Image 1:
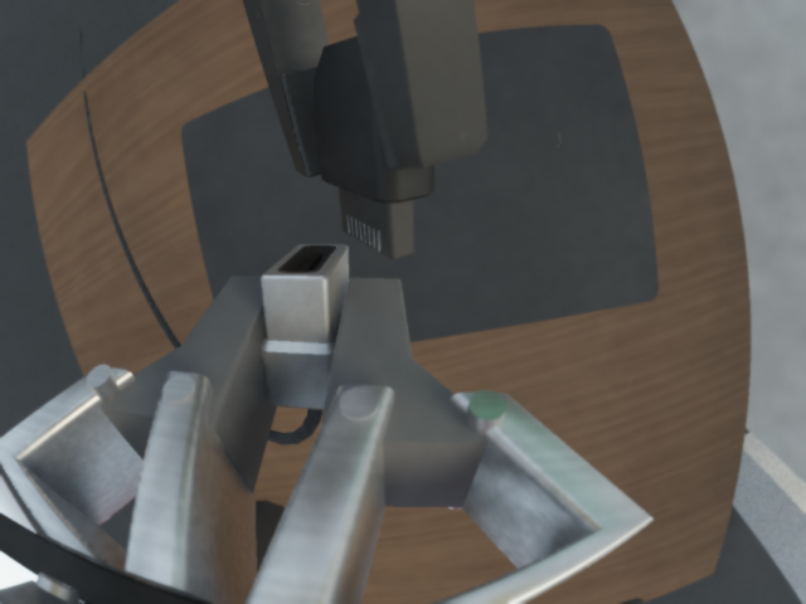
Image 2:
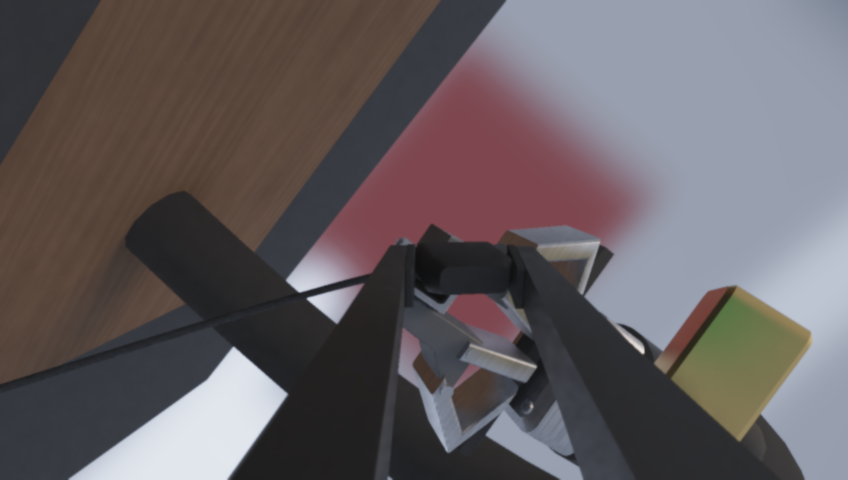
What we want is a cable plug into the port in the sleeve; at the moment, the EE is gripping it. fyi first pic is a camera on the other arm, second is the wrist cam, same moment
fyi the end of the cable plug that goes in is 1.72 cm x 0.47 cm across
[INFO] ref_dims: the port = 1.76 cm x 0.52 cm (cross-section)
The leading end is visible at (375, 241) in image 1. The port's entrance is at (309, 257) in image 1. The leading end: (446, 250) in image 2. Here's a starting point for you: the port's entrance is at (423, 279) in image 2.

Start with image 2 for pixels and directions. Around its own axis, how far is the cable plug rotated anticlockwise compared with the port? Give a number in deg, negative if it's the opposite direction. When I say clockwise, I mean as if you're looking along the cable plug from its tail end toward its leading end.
35
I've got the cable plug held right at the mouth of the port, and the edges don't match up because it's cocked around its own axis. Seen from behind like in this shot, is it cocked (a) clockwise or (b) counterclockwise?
b
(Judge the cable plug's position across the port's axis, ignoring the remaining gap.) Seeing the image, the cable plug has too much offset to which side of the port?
The right
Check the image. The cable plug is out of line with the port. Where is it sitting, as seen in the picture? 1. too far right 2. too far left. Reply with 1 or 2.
1
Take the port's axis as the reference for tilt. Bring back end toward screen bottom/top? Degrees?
Toward screen top, 9°
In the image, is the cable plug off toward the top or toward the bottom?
Top
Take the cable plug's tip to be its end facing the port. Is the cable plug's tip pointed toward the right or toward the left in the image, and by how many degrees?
Toward the left, 7°
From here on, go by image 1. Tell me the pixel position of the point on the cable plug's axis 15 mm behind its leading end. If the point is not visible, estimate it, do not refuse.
(370, 155)
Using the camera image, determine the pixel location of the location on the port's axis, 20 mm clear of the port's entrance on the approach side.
(308, 143)
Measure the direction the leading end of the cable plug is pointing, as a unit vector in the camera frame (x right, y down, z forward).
[0.03, 0.84, 0.53]
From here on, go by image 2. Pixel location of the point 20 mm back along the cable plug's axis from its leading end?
(462, 266)
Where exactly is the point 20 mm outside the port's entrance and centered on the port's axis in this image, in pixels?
(427, 288)
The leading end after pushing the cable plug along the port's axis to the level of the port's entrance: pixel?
(445, 249)
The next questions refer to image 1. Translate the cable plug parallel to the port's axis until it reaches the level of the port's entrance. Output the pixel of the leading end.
(375, 258)
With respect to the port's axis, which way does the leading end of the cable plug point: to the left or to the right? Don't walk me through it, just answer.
Right
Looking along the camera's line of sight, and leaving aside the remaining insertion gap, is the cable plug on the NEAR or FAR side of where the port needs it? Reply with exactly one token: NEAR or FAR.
NEAR
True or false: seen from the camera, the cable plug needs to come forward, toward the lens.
False
